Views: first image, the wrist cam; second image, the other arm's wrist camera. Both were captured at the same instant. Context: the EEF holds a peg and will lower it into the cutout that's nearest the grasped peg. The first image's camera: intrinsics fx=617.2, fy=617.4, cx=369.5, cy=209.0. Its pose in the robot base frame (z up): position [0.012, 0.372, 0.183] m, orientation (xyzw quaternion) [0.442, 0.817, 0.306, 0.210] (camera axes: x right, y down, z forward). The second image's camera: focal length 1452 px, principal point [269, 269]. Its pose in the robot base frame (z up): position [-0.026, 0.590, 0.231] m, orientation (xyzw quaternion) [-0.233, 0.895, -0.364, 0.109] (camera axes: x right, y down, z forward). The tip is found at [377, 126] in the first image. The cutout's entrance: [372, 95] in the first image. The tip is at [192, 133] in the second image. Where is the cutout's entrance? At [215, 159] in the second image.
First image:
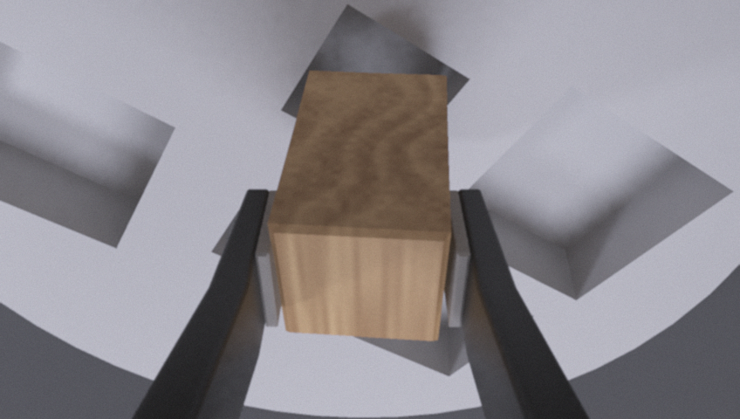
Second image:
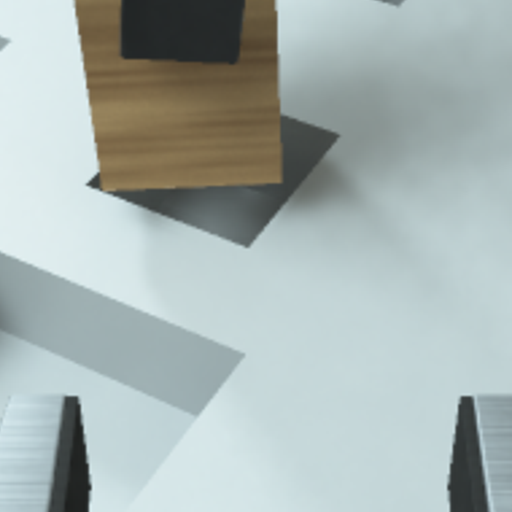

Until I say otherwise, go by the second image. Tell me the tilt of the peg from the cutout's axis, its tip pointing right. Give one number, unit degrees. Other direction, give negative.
0
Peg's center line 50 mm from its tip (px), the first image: [361, 273]
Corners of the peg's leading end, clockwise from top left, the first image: [315, 72], [441, 76], [432, 173], [322, 168]
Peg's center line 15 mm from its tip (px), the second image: [187, 70]
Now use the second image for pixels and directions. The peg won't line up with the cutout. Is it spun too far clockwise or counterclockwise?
It's spun 32° too far counterclockwise.
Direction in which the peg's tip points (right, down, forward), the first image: [0.07, -0.69, 0.72]
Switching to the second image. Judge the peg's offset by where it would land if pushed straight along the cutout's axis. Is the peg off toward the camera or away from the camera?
toward the camera
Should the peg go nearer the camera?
No
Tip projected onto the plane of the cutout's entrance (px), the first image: [379, 107]
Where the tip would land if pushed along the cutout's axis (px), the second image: [195, 167]
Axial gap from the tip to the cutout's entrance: 8 mm
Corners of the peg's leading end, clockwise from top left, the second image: [116, 87], [269, 80], [275, 183], [109, 190]
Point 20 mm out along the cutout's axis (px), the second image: [209, 78]
